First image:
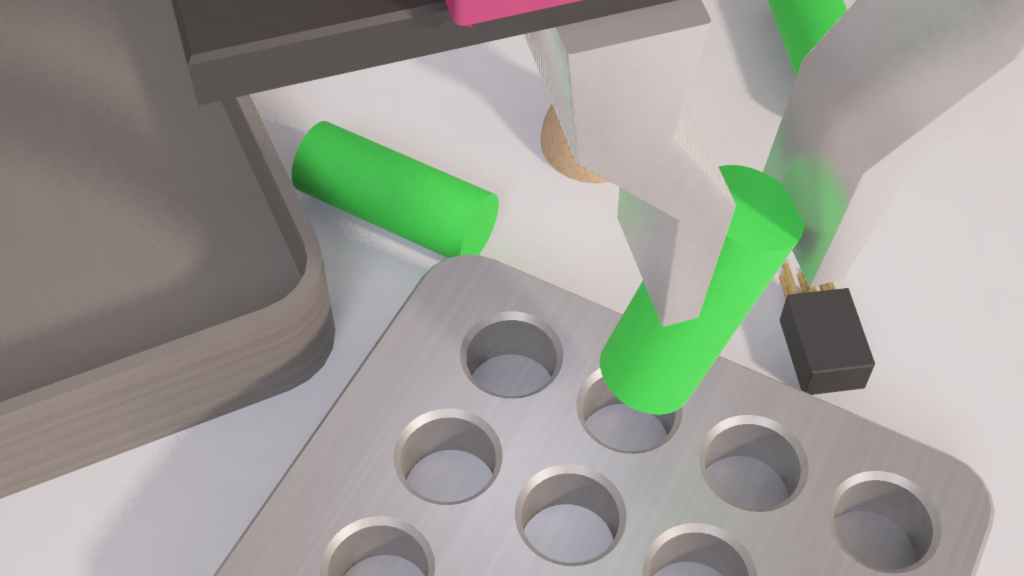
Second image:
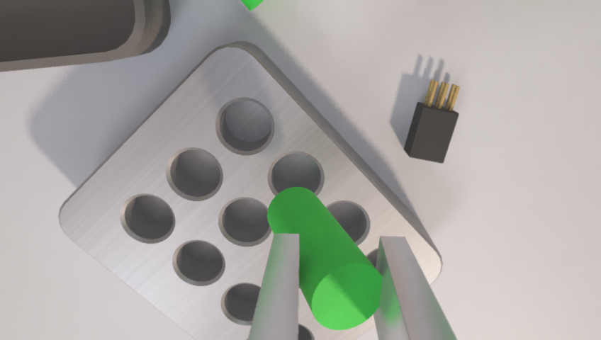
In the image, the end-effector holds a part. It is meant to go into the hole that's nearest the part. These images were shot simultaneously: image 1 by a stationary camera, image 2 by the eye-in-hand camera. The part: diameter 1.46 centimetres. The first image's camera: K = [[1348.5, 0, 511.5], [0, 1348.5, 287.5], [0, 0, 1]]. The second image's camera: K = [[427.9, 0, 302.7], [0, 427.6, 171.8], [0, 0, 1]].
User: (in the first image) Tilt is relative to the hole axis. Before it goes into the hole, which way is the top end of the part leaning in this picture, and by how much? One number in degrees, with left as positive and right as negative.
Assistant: -15°
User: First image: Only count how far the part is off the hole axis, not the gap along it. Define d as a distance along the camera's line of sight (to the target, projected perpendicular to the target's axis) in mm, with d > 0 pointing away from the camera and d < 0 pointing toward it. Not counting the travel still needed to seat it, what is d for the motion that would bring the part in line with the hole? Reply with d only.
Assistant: 3
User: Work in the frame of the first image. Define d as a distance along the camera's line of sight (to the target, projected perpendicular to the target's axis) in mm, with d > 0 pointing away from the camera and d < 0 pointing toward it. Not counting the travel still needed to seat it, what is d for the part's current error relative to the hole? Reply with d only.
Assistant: -3
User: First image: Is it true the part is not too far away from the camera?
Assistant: Yes
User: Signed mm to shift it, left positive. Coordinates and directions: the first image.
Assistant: 2 mm
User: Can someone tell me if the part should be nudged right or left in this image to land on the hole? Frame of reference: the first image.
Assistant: It should be nudged left.
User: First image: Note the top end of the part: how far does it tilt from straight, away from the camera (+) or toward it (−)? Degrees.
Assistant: 7°
